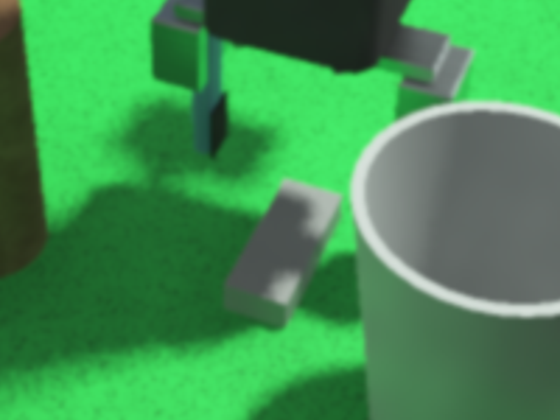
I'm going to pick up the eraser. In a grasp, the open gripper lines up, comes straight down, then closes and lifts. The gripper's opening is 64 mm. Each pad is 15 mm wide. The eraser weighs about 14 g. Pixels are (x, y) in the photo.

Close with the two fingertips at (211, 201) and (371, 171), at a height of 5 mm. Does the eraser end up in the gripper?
No
